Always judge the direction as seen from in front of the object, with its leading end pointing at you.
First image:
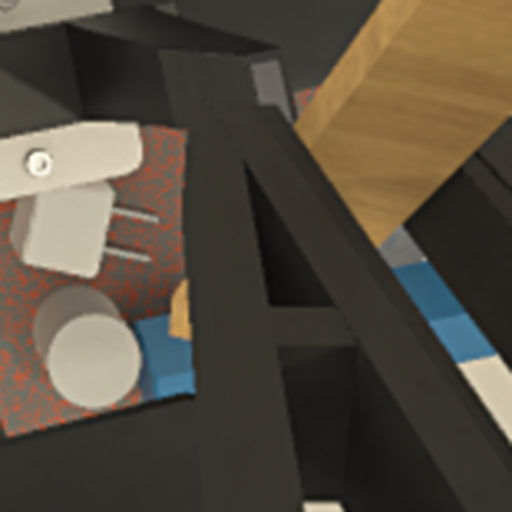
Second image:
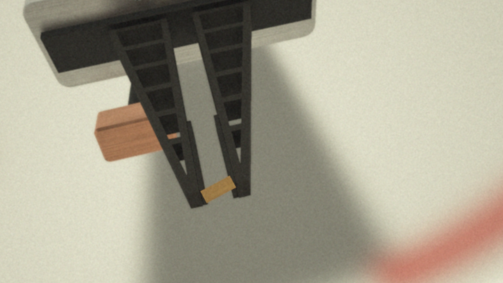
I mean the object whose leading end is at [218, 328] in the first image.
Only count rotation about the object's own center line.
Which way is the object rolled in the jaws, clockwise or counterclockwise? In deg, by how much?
counterclockwise, 16°
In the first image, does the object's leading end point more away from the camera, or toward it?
away
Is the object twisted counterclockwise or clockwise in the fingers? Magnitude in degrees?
counterclockwise, 16°
